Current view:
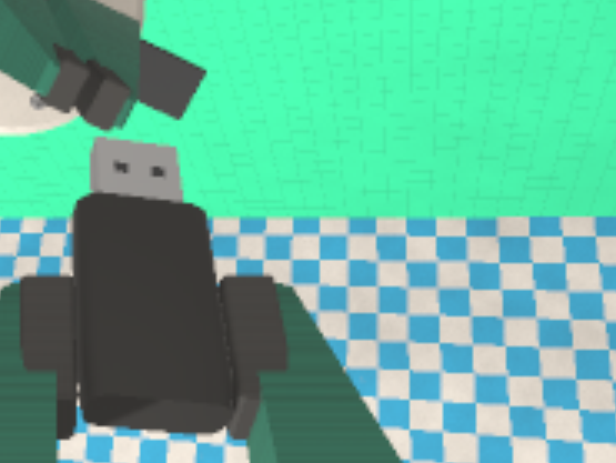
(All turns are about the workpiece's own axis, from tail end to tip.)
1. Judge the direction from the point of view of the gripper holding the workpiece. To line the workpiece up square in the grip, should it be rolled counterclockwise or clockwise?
Counterclockwise

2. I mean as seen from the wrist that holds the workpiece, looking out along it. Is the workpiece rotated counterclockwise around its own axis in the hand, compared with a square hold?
No
